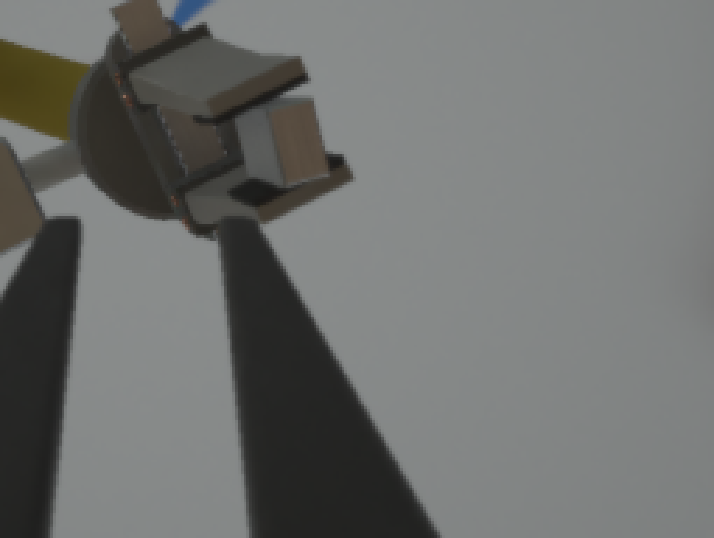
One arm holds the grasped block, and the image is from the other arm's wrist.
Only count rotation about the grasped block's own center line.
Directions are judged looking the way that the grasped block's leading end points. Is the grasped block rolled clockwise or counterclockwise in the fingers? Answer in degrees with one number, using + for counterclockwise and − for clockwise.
10
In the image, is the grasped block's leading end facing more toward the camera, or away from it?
Toward
